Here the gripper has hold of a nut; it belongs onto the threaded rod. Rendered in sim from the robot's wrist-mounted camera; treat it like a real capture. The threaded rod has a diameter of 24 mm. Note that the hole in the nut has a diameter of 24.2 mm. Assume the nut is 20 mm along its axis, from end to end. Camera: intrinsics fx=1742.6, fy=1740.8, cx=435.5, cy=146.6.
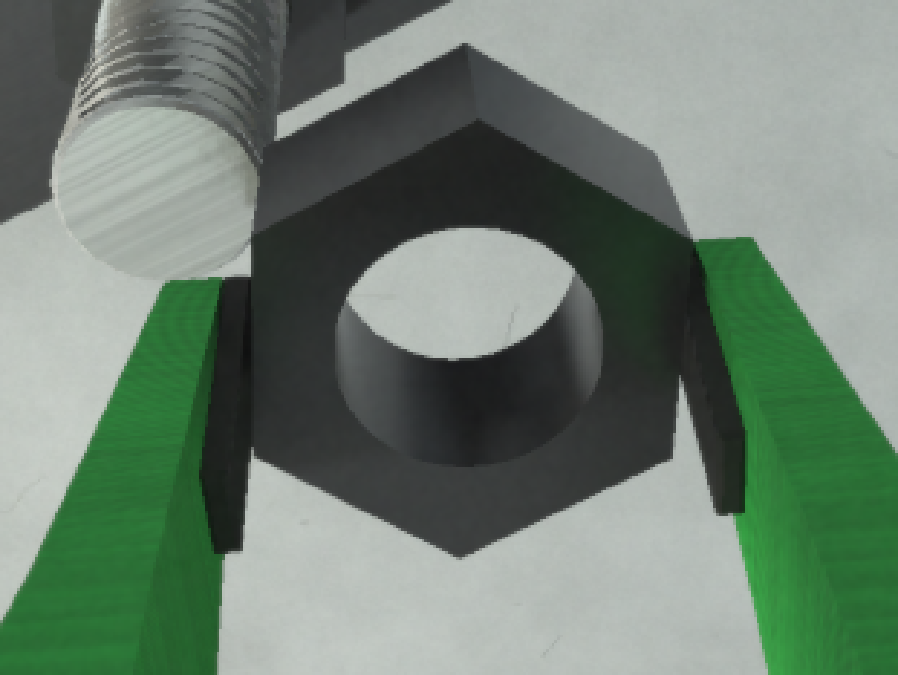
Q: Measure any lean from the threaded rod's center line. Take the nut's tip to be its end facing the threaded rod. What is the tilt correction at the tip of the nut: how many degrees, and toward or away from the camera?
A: 8° toward the camera
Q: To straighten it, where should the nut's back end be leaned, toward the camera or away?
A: It should be leaned away from the camera.
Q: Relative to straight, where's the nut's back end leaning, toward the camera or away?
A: It's leaning toward the camera.
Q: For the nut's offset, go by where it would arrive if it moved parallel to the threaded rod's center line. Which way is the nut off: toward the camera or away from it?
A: Toward the camera, 5 mm.
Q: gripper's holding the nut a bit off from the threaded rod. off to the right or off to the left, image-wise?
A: to the right
